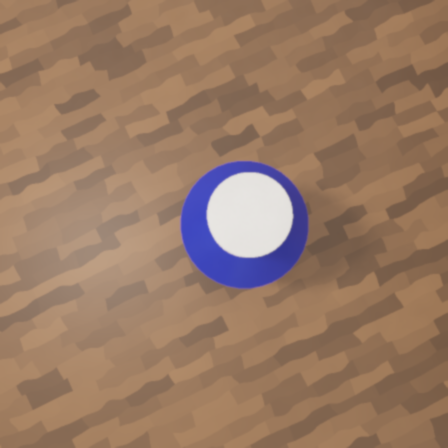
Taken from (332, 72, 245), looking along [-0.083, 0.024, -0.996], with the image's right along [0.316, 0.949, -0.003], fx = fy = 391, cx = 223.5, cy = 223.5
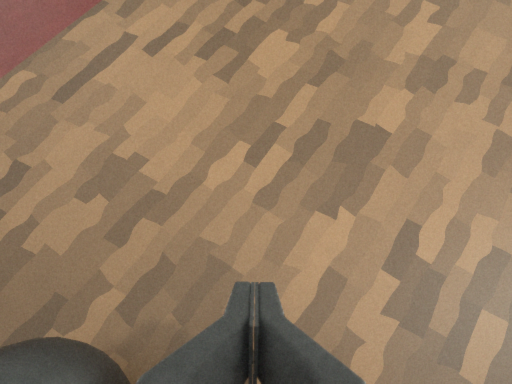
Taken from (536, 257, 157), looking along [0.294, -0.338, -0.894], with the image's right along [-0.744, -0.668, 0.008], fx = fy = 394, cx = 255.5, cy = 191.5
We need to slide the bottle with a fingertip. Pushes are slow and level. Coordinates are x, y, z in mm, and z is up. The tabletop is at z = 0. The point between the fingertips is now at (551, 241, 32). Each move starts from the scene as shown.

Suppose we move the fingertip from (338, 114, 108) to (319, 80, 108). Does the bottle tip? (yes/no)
yes

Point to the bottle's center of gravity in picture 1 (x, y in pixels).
(241, 229)

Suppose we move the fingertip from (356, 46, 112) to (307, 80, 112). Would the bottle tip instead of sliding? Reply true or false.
true
